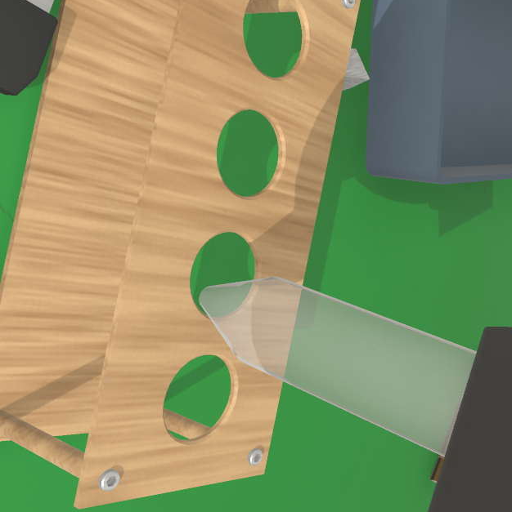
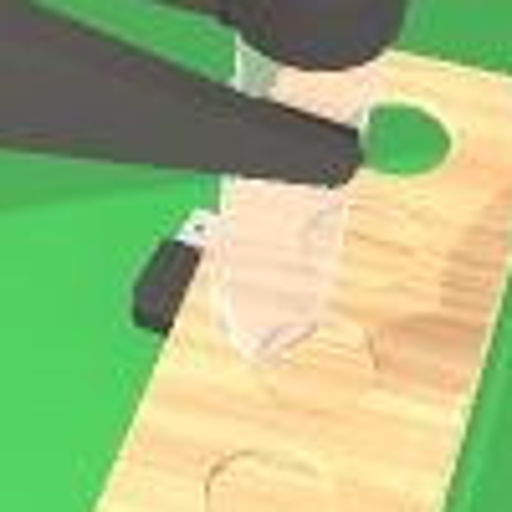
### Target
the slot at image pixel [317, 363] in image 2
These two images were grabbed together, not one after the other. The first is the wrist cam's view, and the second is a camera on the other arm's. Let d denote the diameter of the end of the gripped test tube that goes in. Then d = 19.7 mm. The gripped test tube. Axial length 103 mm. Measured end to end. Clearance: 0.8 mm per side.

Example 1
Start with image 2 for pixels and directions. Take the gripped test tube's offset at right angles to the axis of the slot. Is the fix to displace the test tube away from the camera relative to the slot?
Yes

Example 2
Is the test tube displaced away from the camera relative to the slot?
No

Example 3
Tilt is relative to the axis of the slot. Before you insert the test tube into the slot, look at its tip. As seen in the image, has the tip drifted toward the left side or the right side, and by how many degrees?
The left side, 3 degrees

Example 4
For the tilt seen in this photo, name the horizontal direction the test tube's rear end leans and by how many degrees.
Right, 3°

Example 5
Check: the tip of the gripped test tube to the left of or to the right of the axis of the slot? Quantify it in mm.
Left, 10 mm

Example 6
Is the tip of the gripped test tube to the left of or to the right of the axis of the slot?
Left

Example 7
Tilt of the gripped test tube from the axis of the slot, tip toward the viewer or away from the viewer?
Away

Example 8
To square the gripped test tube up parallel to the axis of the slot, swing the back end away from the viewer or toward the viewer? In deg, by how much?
Away, 7°
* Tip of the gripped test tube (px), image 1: [207, 296]
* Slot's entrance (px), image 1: [227, 275]
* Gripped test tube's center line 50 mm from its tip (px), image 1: [387, 372]
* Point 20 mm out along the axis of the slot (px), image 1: [288, 290]
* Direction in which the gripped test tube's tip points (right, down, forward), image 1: [-0.84, -0.26, 0.48]
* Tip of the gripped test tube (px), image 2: [260, 353]
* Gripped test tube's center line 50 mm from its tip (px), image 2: [287, 185]
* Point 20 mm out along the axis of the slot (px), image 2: [326, 291]
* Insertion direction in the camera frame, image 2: [0.00, 0.59, 0.81]
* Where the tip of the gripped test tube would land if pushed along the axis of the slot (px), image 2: [258, 370]
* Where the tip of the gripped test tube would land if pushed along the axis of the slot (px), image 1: [192, 292]

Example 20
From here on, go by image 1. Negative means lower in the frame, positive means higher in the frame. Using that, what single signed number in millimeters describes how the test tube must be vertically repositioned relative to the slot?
+6 mm
